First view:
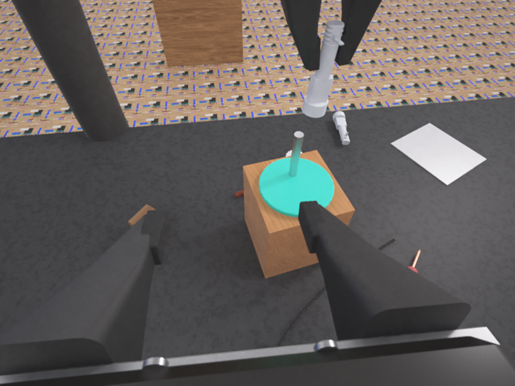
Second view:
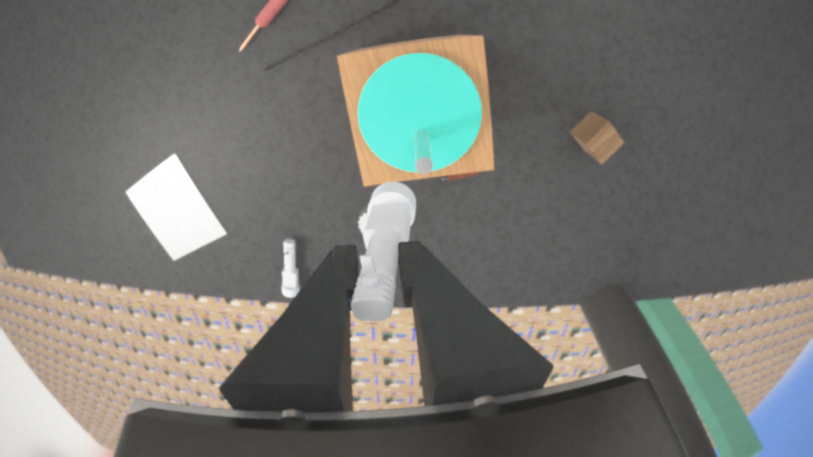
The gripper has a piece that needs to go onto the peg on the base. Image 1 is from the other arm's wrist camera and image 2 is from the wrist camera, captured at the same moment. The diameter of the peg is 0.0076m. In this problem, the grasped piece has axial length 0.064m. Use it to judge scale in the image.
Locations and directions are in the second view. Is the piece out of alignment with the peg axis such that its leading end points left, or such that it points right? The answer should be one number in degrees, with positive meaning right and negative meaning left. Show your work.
Leading end at (393, 202)
50 mm back along its center line: (377, 278)
If it were straight, that would be at (386, 278)
The difference has a component of 9.3 px left
At about 3.42 px/mm, that's 9.3 / 3.42 = 2.7 mm
Its tail end leans asin(2.7 / 50) = 3° that way, so its leading end points right
Answer: 3

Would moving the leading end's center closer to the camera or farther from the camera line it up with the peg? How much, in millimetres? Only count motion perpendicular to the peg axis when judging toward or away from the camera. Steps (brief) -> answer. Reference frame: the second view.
The second view: leading end at (393, 202), peg at (424, 165)
The first view: leading end at (313, 110), peg at (299, 134)
Let g be the gap along the axis, d the offset away from the second view's camera, and s the offset to the right in the second view
s ≈ -12.7 mm
In the second view it looks 13.5 mm out along the axis: 0.35 g + 0.93 d + 0.11 s = 13.5
In the first view it looks 19.4 mm out along the axis: 0.77 g + 0.6 d - 0.22 s = 19.4
Solving: g = 12.9 mm, d = 11.2 mm
Answer: closer, 11.2 mm

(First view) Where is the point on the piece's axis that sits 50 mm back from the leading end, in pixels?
(330, 45)

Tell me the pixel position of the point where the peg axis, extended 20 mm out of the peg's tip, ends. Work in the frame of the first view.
(302, 113)

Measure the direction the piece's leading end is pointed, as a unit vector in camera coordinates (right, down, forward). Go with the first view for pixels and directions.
[-0.07, 0.63, 0.77]

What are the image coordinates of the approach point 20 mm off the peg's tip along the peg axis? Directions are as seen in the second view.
(426, 184)

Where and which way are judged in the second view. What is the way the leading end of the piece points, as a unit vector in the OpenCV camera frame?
[0.06, -0.51, 0.86]

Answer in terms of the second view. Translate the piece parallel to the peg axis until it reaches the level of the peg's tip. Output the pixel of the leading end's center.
(394, 188)

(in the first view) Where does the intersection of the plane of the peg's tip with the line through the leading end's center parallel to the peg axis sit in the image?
(310, 124)

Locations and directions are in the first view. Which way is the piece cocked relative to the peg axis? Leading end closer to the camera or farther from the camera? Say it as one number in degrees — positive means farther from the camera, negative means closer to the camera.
-1
